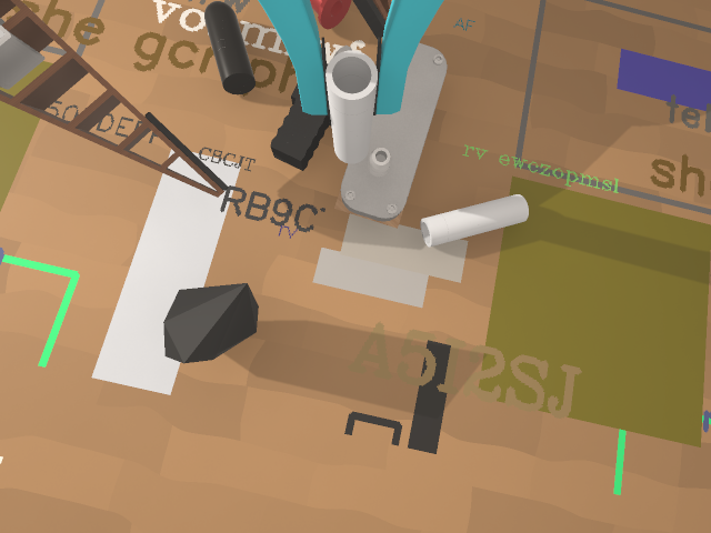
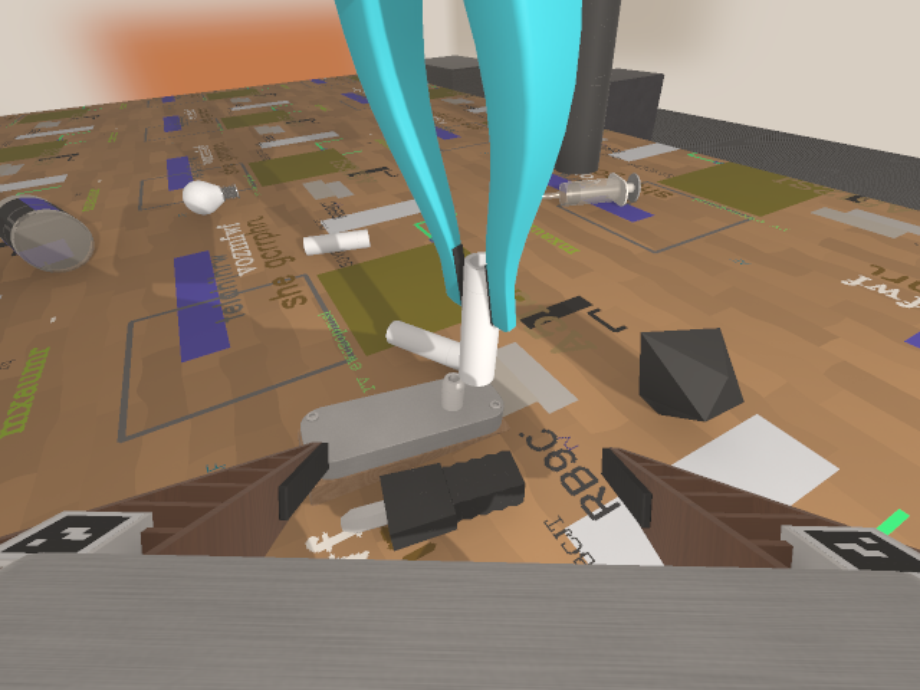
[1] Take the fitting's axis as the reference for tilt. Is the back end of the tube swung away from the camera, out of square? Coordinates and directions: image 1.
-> Yes
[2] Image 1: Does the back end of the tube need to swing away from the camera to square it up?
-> No
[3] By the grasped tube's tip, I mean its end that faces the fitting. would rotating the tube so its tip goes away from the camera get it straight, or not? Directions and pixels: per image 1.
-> yes
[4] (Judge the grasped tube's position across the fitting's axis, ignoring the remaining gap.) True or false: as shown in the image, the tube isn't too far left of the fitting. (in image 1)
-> False
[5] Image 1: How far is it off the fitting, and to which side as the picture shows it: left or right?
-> 12.4 mm to the left
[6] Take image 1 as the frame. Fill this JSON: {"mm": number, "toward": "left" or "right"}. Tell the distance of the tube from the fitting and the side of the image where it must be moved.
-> {"mm": 12.4, "toward": "right"}
